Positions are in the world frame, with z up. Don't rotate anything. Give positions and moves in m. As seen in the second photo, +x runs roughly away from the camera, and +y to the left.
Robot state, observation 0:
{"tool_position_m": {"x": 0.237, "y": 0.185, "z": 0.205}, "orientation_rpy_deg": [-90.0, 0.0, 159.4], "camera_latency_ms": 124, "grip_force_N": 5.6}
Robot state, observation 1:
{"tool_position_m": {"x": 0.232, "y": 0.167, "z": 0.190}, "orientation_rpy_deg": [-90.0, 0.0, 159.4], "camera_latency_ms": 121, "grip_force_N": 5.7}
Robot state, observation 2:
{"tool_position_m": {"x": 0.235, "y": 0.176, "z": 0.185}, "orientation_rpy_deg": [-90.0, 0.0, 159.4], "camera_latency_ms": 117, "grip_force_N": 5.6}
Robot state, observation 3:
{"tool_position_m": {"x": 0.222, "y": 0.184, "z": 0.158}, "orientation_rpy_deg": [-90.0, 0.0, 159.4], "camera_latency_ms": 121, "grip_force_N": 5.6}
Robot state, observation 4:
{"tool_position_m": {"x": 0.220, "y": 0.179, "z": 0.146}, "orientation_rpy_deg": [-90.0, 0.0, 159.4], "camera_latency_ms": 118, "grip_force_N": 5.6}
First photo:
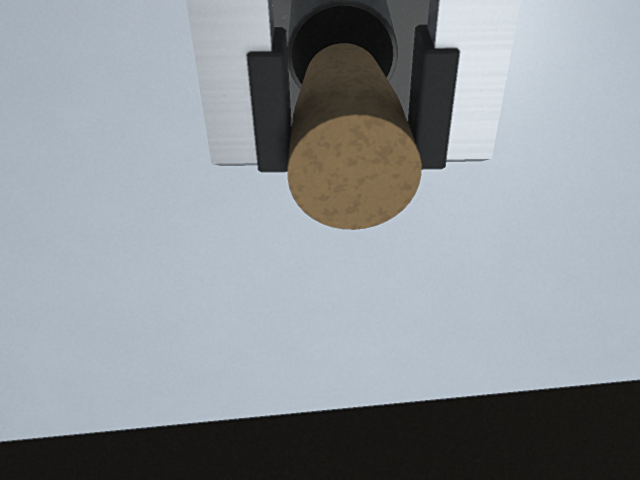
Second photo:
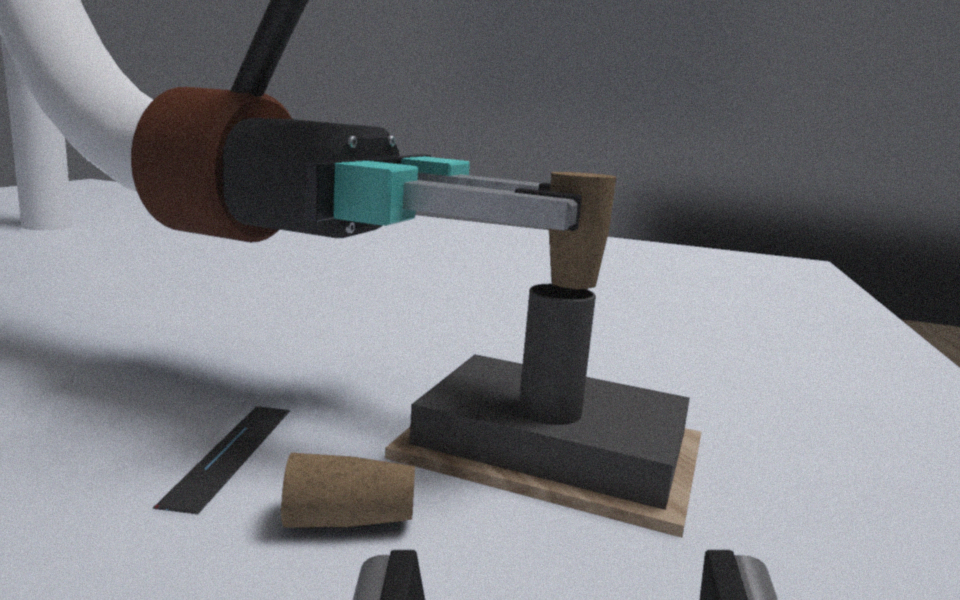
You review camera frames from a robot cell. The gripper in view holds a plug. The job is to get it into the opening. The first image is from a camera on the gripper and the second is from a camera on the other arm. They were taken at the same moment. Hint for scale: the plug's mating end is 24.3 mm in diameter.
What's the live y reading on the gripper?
0.179
